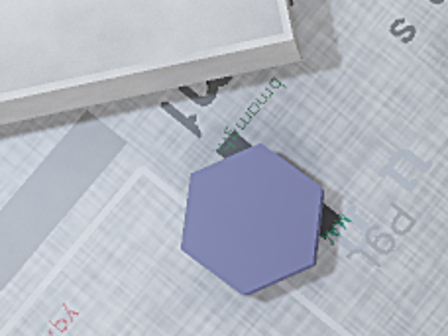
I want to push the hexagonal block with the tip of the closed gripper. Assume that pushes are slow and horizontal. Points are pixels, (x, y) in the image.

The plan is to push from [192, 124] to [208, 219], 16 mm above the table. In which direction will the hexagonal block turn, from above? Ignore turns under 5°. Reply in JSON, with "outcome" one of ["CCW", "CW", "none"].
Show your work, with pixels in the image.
In the image, it goes mostly down.
The center of mass is at [254, 220].
The push's line passes left of the center of mass.
Pushing down, left of the center of mass, turns it counterclockwise.
Answer: {"outcome": "CCW"}
